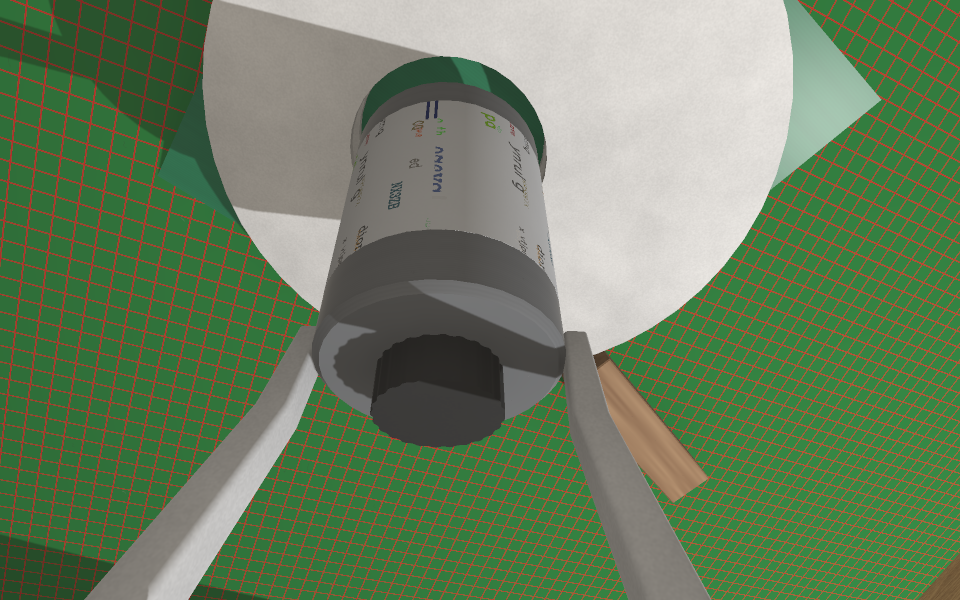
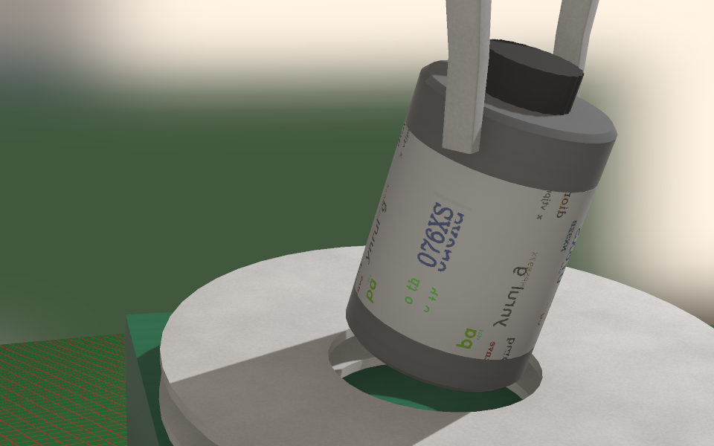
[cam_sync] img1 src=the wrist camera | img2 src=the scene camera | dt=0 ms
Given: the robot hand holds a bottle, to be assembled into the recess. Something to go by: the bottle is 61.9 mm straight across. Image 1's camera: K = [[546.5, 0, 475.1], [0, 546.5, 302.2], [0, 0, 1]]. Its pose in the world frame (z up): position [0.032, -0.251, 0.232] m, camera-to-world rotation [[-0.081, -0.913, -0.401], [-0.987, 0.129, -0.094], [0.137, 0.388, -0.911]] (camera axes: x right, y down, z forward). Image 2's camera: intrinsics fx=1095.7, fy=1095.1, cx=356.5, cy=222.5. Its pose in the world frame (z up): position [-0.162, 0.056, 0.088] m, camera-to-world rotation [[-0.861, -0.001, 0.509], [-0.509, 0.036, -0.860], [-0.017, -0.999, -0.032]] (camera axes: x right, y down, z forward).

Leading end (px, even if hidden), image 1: (448, 164)
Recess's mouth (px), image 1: (448, 161)
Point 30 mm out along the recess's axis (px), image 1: (439, 198)
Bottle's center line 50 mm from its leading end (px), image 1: (444, 265)
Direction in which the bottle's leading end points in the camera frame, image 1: [-0.01, -0.75, 0.66]
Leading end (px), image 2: (434, 341)
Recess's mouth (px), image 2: (434, 360)
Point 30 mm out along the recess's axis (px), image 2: (444, 275)
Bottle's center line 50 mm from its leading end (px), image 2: (481, 205)
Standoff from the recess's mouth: 6 mm
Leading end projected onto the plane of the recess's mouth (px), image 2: (432, 358)
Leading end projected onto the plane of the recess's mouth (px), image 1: (449, 157)
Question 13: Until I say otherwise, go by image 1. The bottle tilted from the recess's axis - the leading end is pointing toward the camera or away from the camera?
Toward
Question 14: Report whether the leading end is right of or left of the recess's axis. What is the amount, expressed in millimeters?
0 mm
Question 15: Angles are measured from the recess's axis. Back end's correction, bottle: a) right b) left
b
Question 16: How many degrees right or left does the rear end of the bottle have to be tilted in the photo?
6° left.
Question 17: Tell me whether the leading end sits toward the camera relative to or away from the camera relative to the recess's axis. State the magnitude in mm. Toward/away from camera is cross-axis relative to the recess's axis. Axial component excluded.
Toward, 2 mm
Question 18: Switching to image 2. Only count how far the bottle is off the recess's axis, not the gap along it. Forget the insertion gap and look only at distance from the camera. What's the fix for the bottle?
Move it toward the camera.
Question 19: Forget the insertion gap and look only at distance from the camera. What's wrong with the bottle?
Too far from the camera.
